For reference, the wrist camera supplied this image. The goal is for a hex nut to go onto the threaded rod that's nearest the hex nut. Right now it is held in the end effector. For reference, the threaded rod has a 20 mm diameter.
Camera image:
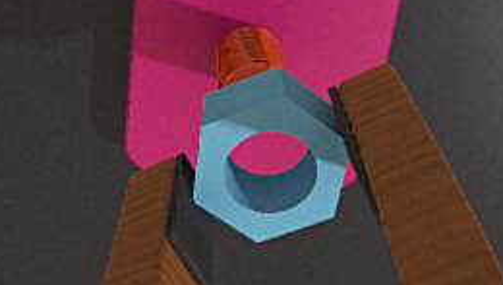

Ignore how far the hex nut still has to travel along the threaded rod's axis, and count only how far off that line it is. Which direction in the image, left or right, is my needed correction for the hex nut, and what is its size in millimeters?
Left, 1 mm

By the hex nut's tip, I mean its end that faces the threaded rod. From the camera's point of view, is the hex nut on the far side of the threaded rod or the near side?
The far side

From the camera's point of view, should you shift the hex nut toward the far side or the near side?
The near side

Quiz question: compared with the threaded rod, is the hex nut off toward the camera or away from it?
Away from it
